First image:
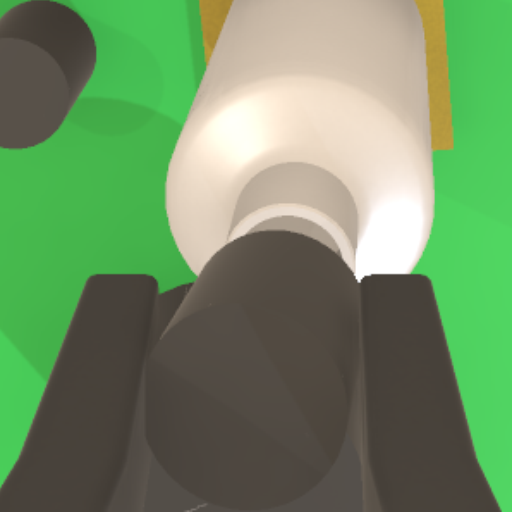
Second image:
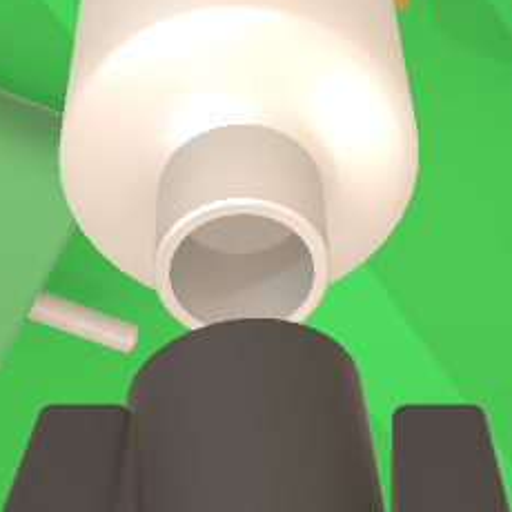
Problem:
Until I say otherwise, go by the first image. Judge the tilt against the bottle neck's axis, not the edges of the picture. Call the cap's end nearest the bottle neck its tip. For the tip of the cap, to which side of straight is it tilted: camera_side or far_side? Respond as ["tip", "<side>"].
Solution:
["tip", "far_side"]

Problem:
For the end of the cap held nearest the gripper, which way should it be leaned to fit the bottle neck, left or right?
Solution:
right

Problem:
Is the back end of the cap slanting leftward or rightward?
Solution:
It slants leftward.

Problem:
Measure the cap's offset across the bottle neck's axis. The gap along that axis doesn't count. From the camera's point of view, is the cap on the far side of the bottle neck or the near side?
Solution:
The near side

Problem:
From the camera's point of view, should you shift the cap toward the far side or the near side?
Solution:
The far side
